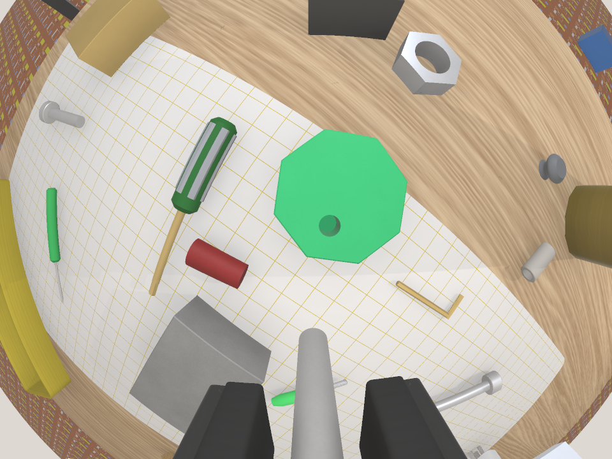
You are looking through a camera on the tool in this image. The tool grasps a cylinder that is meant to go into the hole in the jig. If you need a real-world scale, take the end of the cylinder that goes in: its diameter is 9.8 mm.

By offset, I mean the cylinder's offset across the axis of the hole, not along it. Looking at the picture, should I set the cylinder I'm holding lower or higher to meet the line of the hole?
higher
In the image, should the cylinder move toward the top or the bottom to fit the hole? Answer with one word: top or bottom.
top
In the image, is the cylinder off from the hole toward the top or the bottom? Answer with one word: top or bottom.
bottom
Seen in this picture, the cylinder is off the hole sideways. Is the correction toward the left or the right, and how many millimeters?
Toward the right, 9.3 mm
